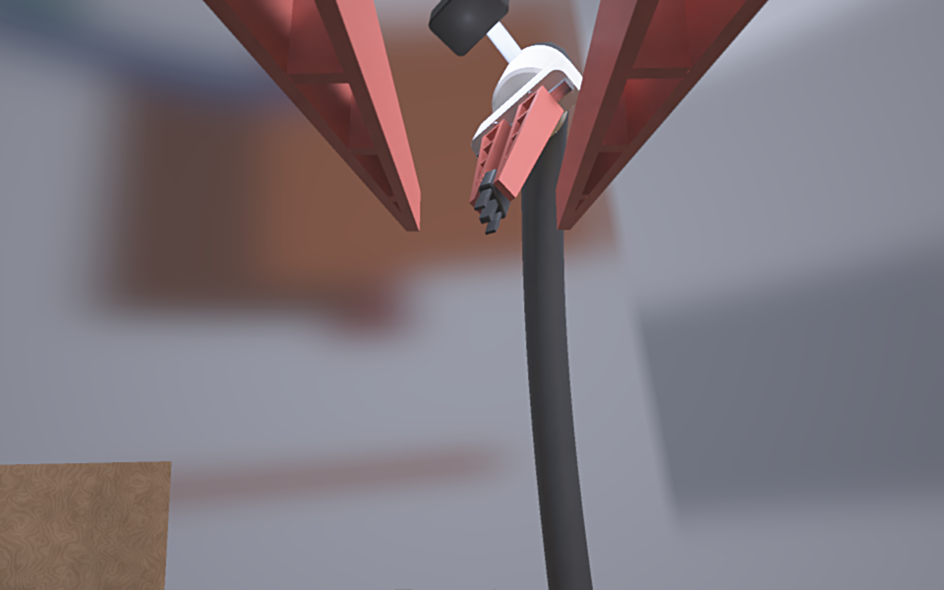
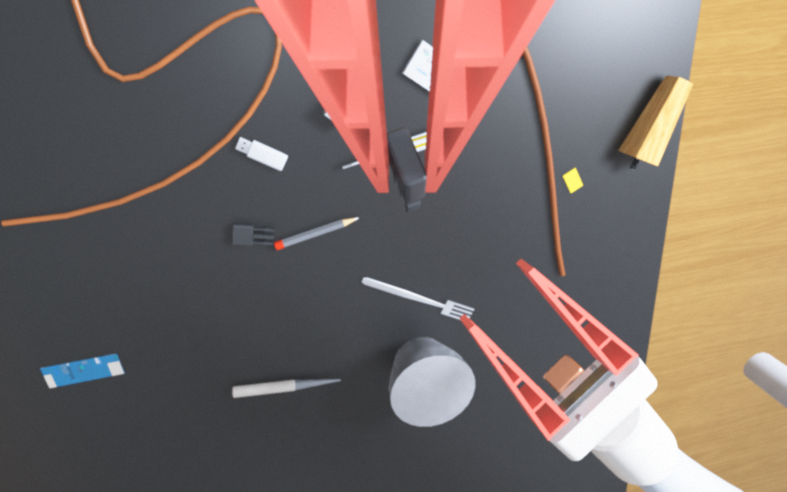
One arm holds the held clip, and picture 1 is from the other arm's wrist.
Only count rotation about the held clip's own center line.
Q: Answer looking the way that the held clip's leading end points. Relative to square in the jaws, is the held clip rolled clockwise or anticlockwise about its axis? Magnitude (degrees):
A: anticlockwise, 21°
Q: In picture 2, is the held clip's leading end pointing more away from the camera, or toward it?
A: away
